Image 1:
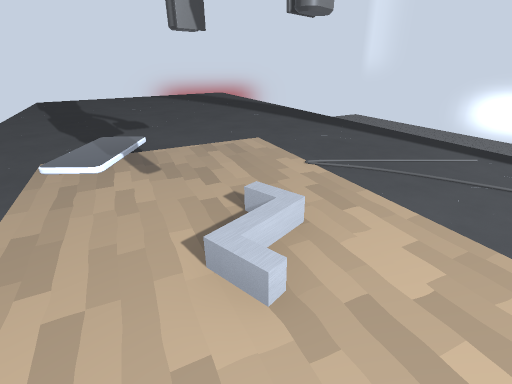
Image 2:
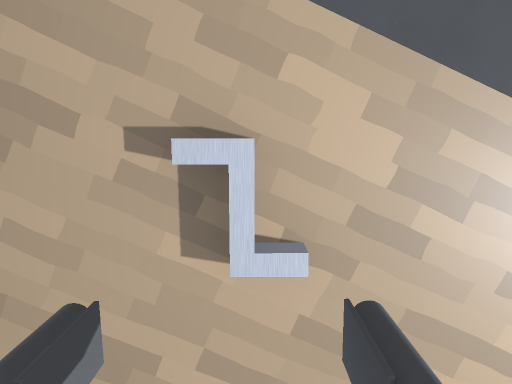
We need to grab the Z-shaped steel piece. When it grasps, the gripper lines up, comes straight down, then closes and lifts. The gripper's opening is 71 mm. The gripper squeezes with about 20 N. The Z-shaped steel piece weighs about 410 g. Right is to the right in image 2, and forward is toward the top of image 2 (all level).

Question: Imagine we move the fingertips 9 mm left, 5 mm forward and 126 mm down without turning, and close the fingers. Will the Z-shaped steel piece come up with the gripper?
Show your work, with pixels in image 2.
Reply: Open fingertips: [172, 218] and [280, 217]
Their height above the table: 6 mm
Way in: clear.
The fingers overlap it by 16 mm from their tips.
Width at the pads: 14 mm
Once gripped, the pads press on it head-on.
Weight: about 410 g
Center of mass: [242, 206], 9 mm horizontally from the middle of where it's gripped
The pads can hold that.
Answer: Yes.

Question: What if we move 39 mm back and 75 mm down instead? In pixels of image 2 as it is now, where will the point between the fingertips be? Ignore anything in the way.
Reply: [236, 322]

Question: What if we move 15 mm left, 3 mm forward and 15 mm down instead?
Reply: [181, 298]

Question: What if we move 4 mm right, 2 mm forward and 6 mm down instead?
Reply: [238, 312]

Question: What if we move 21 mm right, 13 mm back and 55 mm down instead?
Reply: [280, 291]
